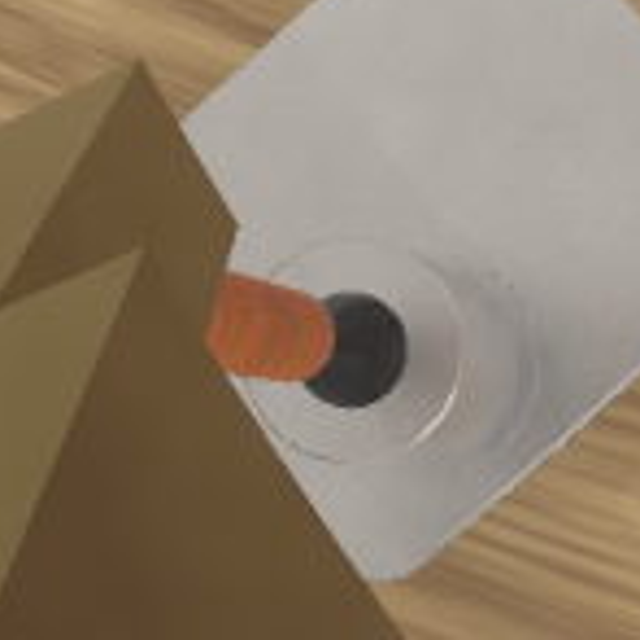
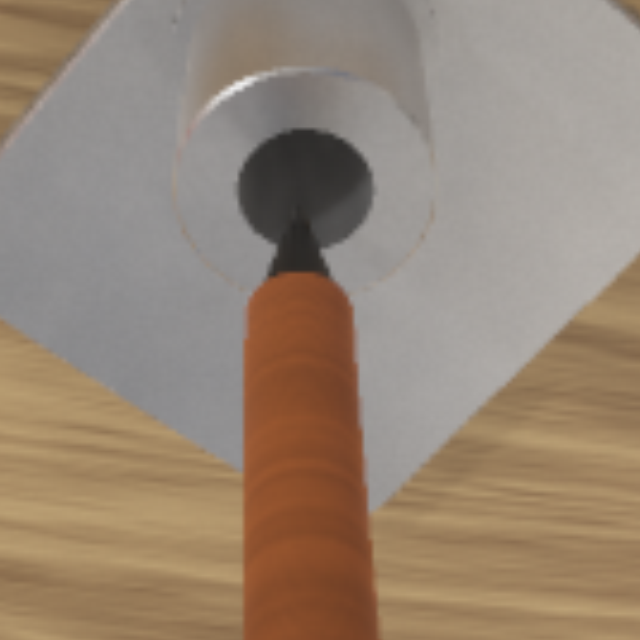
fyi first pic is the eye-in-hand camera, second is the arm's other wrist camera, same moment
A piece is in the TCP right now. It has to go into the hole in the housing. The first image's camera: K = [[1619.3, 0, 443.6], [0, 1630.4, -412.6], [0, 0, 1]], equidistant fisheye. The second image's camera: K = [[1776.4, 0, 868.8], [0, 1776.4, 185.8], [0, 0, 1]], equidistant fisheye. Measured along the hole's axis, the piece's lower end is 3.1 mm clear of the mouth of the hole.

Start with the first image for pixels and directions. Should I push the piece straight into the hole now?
Yes. It's lined up and straight, so push it straight in.
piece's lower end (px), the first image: [346, 347]
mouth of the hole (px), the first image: [349, 349]
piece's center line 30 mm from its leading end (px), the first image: [238, 325]
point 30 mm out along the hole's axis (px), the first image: [244, 327]
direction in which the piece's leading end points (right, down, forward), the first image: [0.25, 0.49, 0.84]
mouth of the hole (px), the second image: [305, 191]
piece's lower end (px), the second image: [298, 209]
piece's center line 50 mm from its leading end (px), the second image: [309, 592]
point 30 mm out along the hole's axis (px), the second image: [309, 386]
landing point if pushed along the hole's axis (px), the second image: [298, 192]
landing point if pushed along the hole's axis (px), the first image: [355, 349]
